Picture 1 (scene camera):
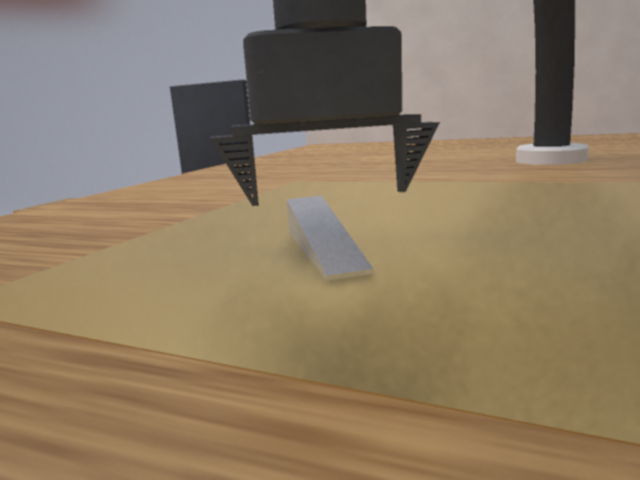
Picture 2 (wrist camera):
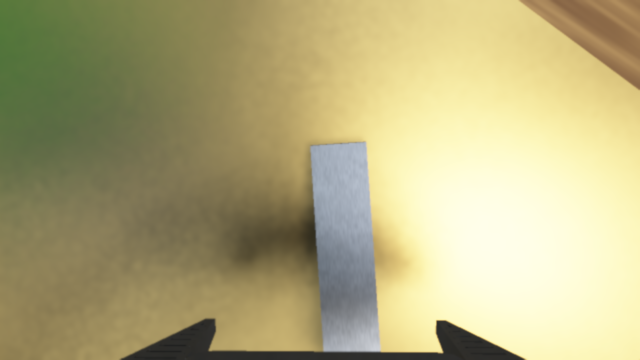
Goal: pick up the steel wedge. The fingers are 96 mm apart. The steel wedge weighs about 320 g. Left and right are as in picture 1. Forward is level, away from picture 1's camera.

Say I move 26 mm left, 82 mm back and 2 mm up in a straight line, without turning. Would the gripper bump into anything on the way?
No
